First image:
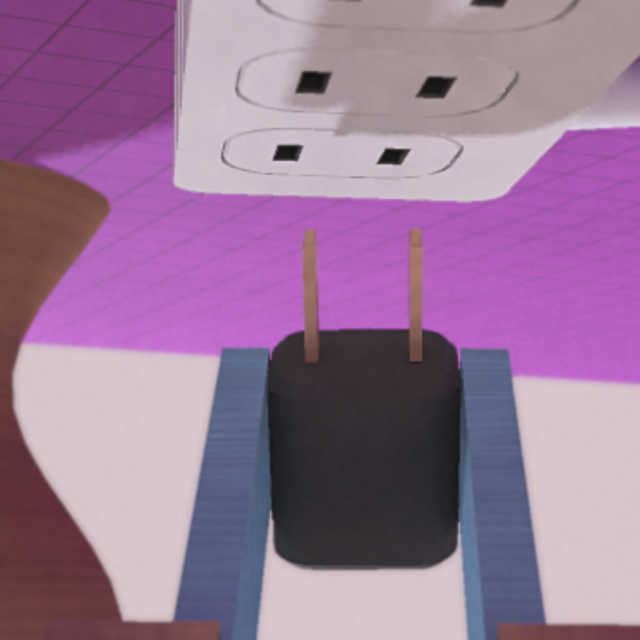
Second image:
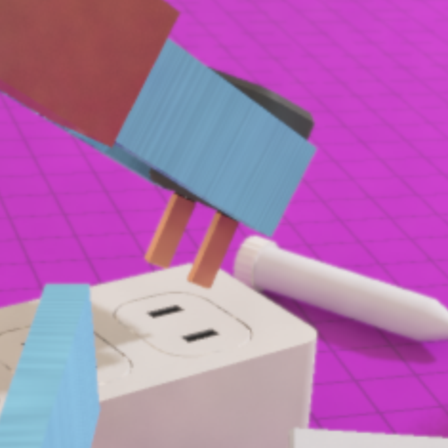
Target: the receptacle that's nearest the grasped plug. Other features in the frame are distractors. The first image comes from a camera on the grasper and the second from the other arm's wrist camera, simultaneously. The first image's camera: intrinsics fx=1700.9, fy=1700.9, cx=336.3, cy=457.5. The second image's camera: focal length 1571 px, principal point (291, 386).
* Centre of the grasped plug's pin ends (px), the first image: (362, 236)
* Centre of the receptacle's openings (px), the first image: (340, 154)
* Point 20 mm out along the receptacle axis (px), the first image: (339, 320)
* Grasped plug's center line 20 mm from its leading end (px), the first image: (364, 390)
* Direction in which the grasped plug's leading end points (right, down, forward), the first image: [-0.02, -0.90, -0.43]
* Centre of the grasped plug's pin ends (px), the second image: (176, 275)
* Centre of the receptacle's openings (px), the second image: (182, 323)
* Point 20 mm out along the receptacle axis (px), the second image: (187, 233)
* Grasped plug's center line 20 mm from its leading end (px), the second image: (216, 184)
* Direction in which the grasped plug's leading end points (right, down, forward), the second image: [-0.40, 0.91, 0.08]
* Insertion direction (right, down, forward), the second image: [-0.08, 0.88, 0.47]
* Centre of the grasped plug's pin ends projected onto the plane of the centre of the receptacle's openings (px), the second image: (174, 318)
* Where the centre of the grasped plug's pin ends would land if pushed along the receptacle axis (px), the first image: (363, 155)
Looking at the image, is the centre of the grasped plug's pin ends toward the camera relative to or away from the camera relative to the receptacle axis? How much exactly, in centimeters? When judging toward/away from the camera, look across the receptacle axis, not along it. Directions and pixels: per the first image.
0.02 cm away
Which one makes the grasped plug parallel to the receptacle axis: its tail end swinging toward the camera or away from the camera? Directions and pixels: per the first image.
Toward
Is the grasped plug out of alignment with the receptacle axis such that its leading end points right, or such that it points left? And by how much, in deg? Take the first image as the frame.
1° left
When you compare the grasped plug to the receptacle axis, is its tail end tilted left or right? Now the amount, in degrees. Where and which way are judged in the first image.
1° right
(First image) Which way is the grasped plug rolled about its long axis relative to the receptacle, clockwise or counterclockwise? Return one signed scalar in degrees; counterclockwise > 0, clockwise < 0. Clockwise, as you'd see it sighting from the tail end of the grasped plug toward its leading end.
8
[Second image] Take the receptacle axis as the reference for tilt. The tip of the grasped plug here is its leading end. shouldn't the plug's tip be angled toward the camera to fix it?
no
